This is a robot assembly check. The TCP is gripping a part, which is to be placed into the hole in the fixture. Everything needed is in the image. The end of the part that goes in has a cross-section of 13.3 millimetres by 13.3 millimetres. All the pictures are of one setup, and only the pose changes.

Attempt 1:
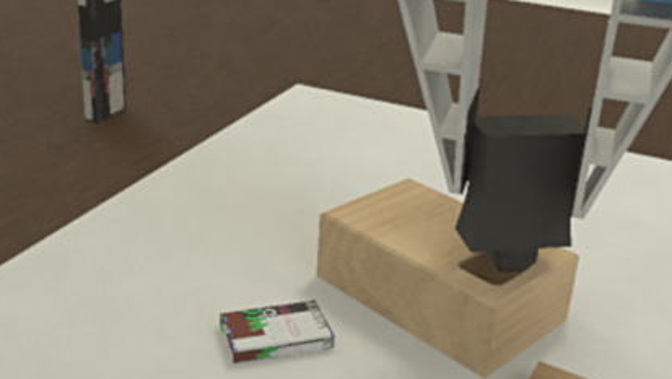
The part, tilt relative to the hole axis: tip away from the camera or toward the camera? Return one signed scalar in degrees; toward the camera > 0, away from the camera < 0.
0

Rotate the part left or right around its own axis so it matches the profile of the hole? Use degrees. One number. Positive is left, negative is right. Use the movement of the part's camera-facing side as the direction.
-33

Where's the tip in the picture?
[508, 264]

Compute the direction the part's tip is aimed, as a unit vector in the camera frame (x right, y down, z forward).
[-0.05, 0.92, 0.39]

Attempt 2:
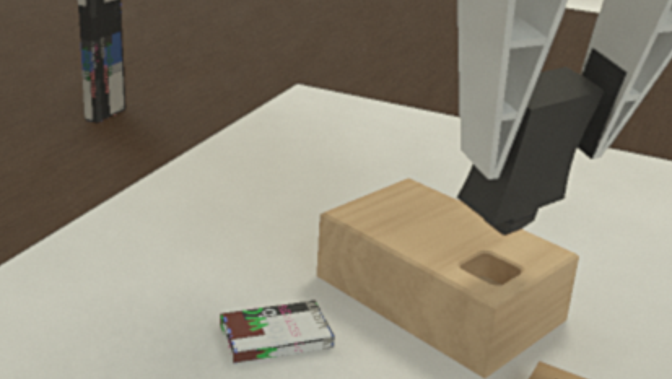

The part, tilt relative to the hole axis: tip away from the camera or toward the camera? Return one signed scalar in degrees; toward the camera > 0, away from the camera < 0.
-6

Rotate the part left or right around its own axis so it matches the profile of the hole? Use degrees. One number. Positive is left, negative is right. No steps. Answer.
-6

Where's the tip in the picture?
[502, 223]

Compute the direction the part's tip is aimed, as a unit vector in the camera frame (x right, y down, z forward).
[-0.17, 0.85, 0.50]

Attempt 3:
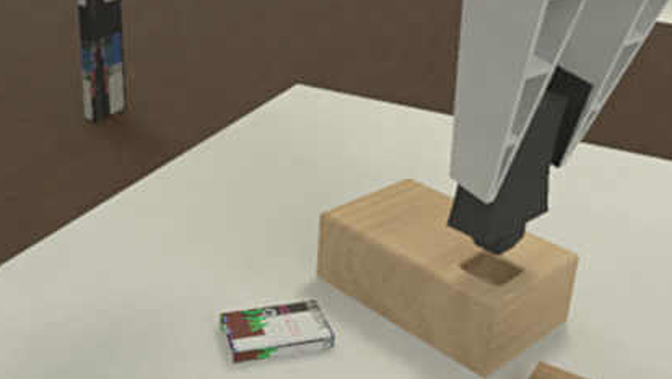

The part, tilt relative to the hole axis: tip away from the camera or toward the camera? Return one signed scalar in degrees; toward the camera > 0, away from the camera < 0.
0

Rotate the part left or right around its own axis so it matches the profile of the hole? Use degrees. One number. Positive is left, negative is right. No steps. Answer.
0

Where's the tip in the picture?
[494, 245]

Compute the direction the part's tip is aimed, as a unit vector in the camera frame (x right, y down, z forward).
[-0.05, 0.92, 0.39]

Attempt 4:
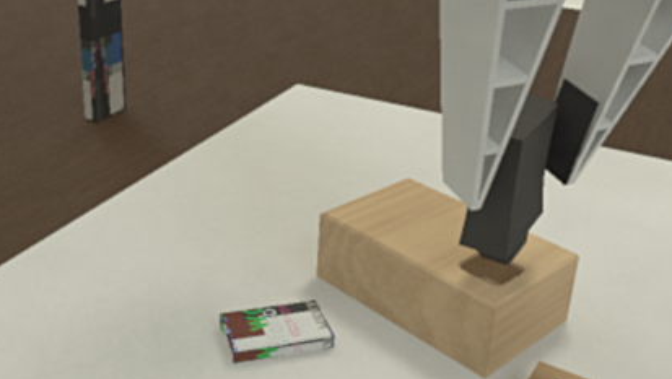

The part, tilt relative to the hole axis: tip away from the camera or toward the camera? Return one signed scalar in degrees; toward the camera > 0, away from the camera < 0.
-3

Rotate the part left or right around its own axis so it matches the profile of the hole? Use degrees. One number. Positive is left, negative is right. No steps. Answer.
+14

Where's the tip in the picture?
[498, 254]

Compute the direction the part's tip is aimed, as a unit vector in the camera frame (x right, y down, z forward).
[-0.03, 0.91, 0.42]

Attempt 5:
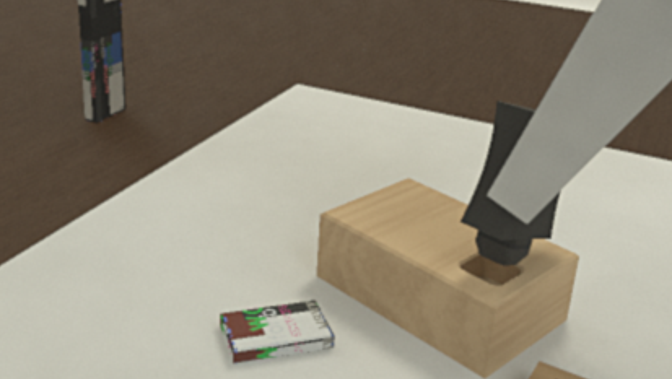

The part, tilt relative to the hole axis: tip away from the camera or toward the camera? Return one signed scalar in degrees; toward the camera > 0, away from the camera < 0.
+18

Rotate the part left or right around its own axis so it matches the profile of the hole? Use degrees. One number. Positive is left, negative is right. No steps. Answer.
+2

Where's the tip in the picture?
[497, 259]

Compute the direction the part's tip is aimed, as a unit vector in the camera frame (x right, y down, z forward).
[-0.27, 0.95, 0.12]

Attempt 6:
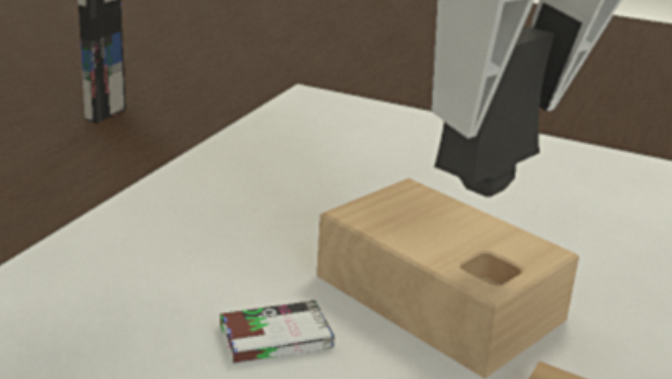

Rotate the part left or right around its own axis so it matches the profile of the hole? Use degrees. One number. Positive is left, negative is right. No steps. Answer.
-1

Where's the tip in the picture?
[485, 188]

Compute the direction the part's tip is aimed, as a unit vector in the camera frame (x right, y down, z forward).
[-0.02, 0.92, 0.38]
